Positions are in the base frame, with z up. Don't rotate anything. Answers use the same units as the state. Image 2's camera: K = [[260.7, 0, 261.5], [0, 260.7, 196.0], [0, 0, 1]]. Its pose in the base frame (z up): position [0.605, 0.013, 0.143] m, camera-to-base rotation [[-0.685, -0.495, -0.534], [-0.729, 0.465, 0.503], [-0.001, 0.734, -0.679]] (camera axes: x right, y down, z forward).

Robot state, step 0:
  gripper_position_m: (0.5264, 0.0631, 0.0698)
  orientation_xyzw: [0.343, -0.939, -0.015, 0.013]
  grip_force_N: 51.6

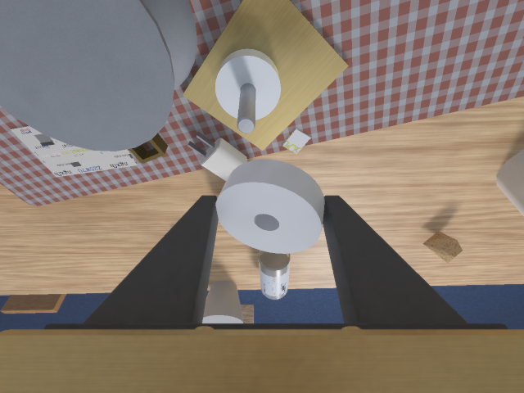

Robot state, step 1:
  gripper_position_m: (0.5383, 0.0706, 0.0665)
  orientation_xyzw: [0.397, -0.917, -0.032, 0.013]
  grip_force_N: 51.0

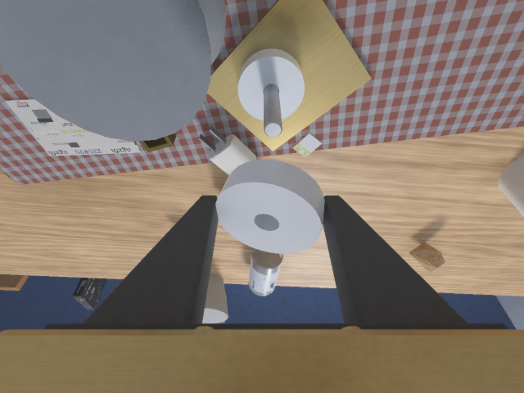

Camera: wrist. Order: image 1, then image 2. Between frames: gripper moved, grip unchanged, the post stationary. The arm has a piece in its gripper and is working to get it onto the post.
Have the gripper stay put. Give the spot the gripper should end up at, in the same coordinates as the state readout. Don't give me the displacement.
(0.5383, 0.0706, 0.0665)
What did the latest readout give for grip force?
51.0 N
